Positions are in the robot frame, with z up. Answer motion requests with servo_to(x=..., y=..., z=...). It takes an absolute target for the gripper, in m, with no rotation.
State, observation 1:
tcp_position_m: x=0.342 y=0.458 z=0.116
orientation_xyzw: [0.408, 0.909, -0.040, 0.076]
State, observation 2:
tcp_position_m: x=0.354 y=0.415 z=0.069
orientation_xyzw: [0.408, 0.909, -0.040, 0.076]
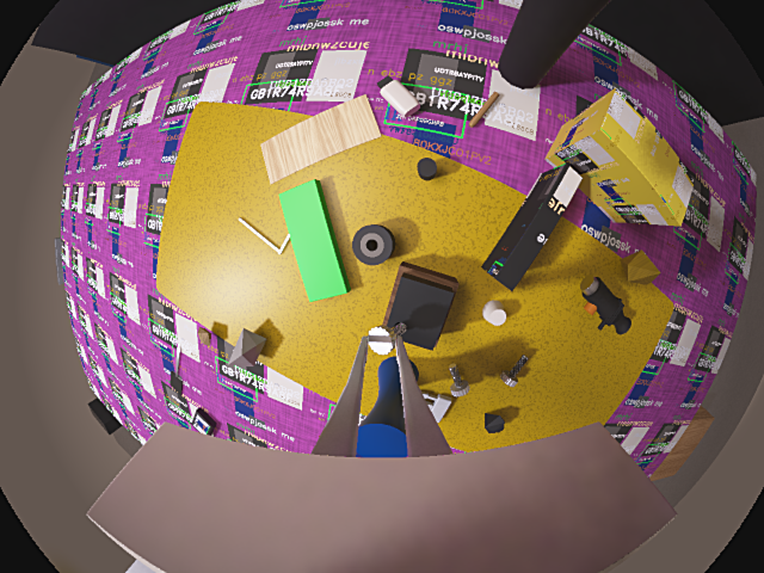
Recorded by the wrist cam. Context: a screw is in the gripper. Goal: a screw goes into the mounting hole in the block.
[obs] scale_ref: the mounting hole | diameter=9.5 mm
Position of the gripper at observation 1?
x=0.342 y=0.458 z=0.116
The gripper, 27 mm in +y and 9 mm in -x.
servo_to(x=0.345, y=0.442, z=0.069)
